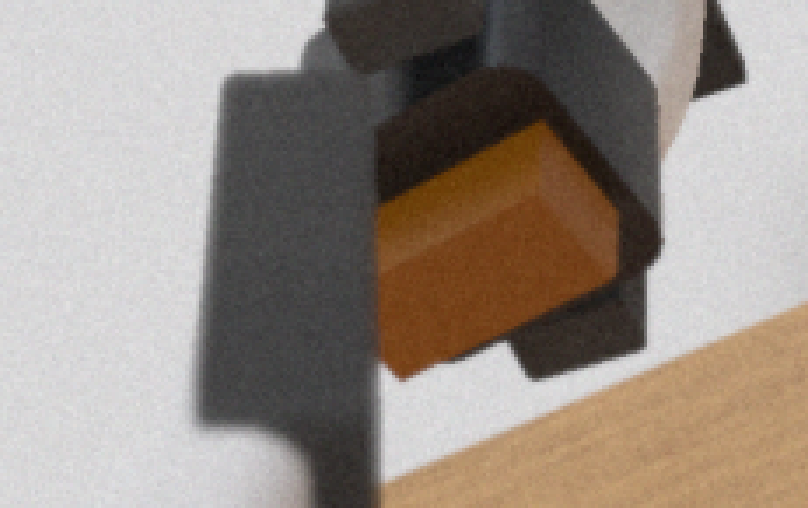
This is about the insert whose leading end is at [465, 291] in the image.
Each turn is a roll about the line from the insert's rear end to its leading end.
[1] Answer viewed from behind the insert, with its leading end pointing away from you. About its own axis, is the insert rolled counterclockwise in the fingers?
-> No
